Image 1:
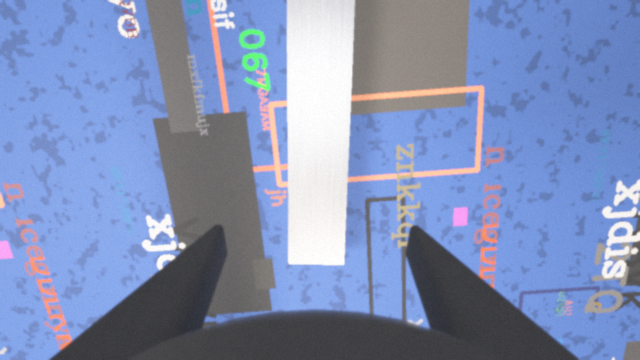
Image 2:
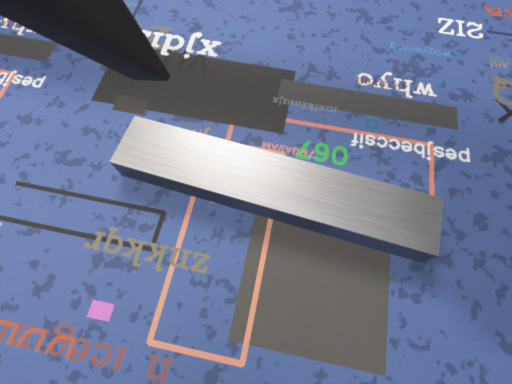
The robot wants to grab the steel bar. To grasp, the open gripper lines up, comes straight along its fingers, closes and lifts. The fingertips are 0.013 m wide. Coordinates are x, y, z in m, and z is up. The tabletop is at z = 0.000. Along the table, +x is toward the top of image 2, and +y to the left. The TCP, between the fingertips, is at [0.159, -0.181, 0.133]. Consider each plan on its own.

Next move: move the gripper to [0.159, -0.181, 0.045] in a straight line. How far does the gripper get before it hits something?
All the way

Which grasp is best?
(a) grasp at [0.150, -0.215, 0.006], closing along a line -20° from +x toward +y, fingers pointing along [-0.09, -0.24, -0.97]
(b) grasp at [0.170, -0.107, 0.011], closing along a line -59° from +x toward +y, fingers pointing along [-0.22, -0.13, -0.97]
(a)

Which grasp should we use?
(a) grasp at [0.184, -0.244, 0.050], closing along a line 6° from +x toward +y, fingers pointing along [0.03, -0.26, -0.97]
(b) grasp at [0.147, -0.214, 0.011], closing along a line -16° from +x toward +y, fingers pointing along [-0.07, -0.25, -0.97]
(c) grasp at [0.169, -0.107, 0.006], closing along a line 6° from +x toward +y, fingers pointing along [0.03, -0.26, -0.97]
(b)
